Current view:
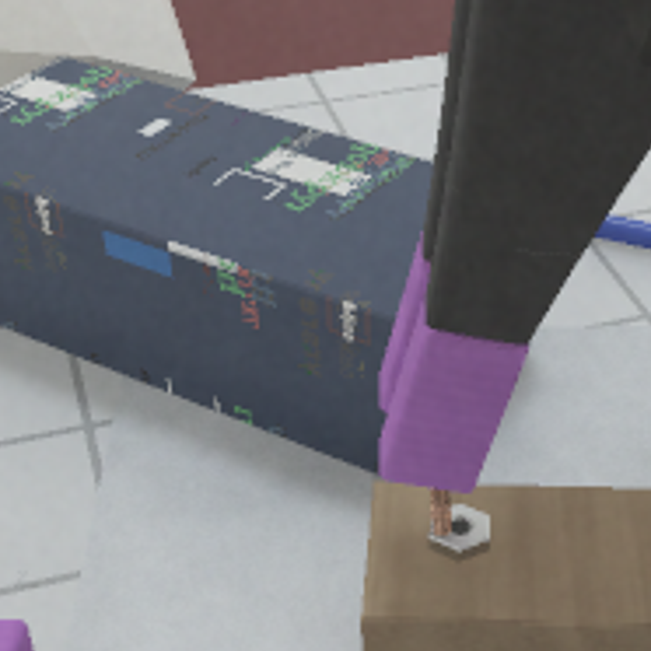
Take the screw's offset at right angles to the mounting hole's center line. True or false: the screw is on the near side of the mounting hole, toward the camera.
True

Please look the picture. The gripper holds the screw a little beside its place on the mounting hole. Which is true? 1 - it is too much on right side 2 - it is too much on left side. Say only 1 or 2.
2

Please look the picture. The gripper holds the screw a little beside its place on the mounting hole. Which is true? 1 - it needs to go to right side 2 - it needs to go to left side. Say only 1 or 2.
1

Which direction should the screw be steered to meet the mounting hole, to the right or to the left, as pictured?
It should be steered to the right.
